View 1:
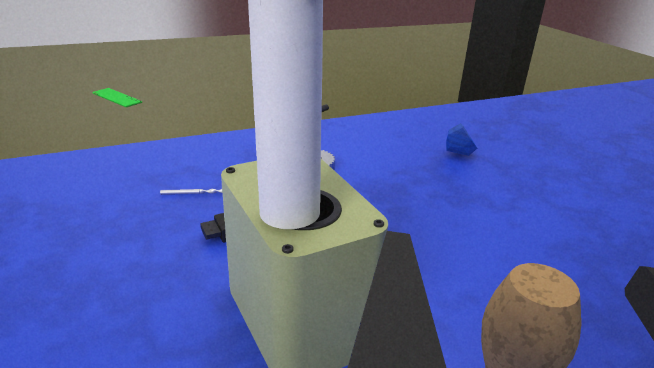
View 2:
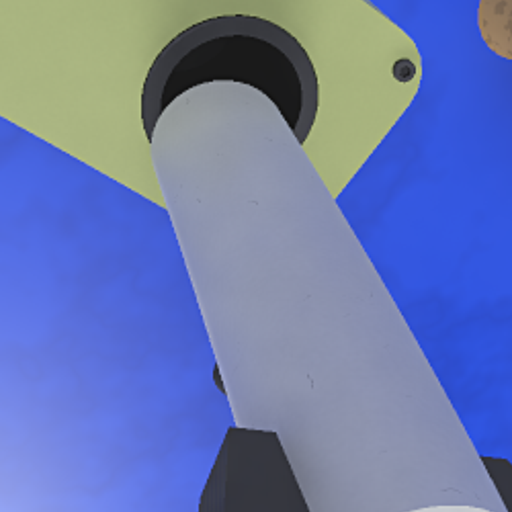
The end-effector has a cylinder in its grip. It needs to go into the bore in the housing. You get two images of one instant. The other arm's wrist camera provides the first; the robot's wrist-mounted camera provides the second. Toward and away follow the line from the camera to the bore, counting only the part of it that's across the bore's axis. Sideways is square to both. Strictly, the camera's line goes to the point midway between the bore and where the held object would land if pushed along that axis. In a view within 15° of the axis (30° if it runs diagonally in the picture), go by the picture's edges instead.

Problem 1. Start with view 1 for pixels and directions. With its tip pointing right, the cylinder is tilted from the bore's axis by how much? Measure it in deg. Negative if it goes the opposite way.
1.0
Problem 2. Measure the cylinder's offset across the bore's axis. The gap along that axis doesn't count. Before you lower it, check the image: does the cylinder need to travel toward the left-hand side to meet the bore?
No
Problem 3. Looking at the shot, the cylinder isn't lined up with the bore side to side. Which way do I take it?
Right
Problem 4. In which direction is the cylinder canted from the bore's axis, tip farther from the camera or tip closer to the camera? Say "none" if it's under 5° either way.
none
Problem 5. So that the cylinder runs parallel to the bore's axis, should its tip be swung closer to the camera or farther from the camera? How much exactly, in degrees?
farther, 0.9°
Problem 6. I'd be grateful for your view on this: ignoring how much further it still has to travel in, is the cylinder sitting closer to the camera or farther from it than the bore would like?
closer
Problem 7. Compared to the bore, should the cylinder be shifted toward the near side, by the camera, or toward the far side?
Toward the far side, 5.4 mm.
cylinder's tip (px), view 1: (289, 212)
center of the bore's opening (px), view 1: (303, 206)
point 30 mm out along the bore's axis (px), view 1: (304, 139)
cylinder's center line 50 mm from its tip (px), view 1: (287, 92)
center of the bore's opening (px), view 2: (232, 104)
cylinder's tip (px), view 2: (219, 145)
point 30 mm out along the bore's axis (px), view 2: (278, 182)
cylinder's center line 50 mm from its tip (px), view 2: (290, 300)
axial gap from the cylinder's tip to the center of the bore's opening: 0.4 mm
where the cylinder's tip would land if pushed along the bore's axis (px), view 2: (218, 144)
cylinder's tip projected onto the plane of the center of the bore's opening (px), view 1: (289, 213)
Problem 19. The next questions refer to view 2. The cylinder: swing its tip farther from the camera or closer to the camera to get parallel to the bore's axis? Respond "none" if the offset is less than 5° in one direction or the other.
none
